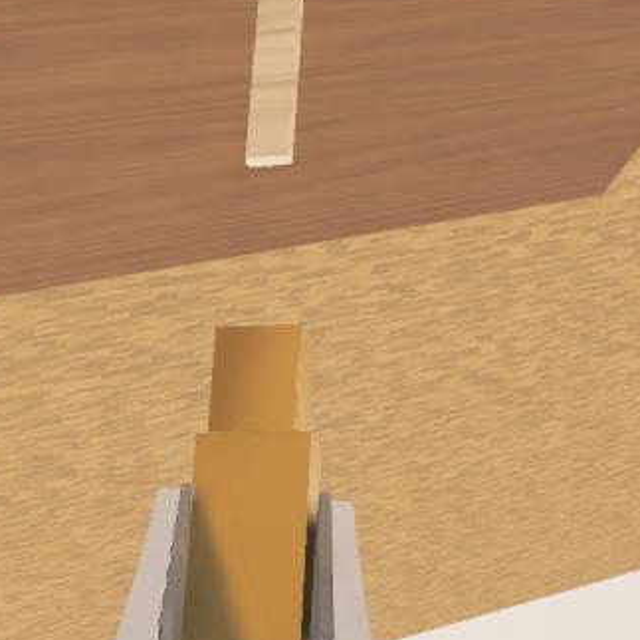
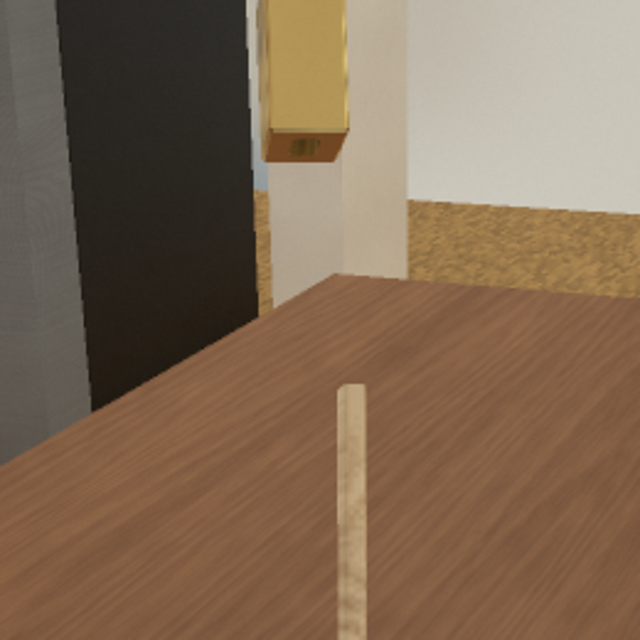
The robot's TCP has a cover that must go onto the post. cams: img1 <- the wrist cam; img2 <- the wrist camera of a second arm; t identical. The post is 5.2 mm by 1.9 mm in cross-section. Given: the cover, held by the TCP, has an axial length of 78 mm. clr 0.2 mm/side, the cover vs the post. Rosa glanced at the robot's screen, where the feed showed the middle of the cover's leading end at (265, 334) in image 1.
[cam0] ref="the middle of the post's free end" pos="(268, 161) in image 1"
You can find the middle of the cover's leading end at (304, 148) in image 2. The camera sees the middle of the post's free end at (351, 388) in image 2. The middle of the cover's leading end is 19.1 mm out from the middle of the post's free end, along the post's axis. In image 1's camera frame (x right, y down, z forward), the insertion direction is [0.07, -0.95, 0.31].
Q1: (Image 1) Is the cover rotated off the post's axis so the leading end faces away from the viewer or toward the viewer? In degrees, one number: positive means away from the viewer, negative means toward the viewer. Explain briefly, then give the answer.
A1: Leading end at (265, 334)
30 mm back along its center line: (248, 607)
If it were straight, that would be at (245, 605)
The difference has a component of 1.6 px away from the viewer
At about 2.24 px/mm, that's 1.6 / 2.24 = 0.7 mm
Its rear end leans asin(0.7 / 30) = 1° that way, so its leading end points toward the viewer
So: -1

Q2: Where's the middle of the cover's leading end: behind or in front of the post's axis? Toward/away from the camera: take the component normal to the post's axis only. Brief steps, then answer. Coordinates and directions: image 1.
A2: Image 1: leading end at (265, 334), post at (268, 161)
Image 2: leading end at (304, 148), post at (351, 388)
Let g be the gap along the axis, d the offset away from image 1's camera, and s the offset to the right in image 1
s ≈ 1.0 mm
In image 1 it looks 18.2 mm out along the axis: 0.85 g + 0.52 d = 18.2
In image 2 it looks -3.7 mm across the axis (right is positive): -0.99 d - 0.14 s = -3.7
Solving: g = 19.2 mm, d = 3.6 mm
So: Behind

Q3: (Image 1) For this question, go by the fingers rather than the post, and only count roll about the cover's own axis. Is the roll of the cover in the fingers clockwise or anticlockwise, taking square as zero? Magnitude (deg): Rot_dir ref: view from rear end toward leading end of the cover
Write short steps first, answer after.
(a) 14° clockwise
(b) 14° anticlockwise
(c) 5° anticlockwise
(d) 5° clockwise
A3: Across its leading end, its midline runs from (222, 336) to (309, 332)
Square in the fingers, that would run from (220, 331) to (310, 337)
So it's rolled about 14° anticlockwise
So: b

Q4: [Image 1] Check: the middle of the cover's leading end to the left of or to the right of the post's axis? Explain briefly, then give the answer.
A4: Leading end at (265, 334), post at (268, 161)
Gap along the axis ≈ 19.1 mm
Pushed straight on, it lands at (276, 178)
Its miss has a component of 9.3 px to the right
Scale that way ≈ 9.0 px/mm
Offset = 9.3 / 9.0 = 1.0 mm
So: Right
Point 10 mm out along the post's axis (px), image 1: (262, 242)
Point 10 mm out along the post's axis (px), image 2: (350, 263)
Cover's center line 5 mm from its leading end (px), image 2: (302, 84)
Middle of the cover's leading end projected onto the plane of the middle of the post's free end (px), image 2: (305, 387)
